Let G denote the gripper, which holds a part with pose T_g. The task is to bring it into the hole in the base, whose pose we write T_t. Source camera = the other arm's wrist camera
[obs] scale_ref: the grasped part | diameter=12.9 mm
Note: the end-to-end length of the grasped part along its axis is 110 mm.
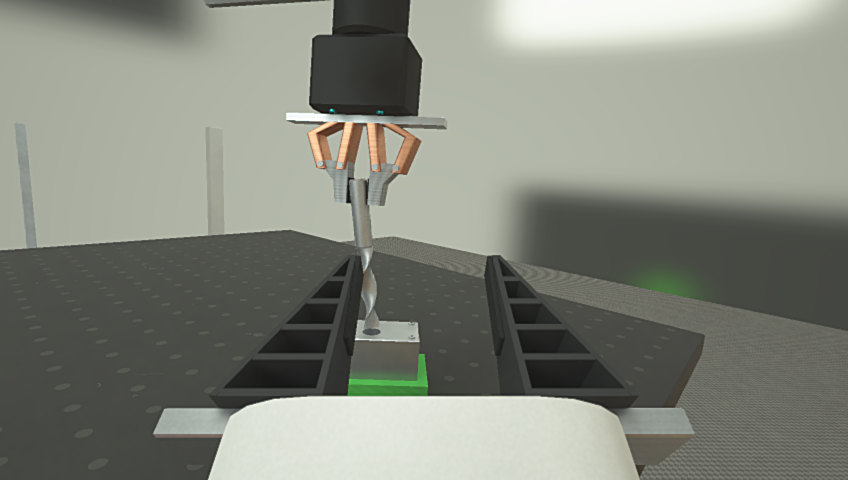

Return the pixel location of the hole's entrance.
(371, 331)
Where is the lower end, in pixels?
(372, 326)
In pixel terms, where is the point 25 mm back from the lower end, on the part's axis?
(368, 294)
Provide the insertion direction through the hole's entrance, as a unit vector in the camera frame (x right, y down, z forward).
[-0.06, 0.98, 0.16]
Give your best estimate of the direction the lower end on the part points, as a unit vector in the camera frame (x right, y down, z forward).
[0.07, 0.99, 0.14]
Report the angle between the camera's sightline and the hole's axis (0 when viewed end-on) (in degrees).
67.7°
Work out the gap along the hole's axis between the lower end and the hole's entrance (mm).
4 mm
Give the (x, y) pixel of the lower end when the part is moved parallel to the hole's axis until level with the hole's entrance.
(371, 331)
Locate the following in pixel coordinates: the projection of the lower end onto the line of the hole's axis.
(371, 326)
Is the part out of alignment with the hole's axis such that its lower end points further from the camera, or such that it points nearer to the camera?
nearer
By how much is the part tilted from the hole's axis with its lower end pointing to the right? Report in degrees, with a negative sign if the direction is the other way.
7.5
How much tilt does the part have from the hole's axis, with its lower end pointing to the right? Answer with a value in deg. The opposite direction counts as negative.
7.5
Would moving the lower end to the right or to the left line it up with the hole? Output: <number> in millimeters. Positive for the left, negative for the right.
0
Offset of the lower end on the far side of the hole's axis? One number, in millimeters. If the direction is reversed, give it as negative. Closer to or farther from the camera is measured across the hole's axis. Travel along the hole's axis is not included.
0
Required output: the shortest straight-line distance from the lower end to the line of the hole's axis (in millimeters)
0 mm
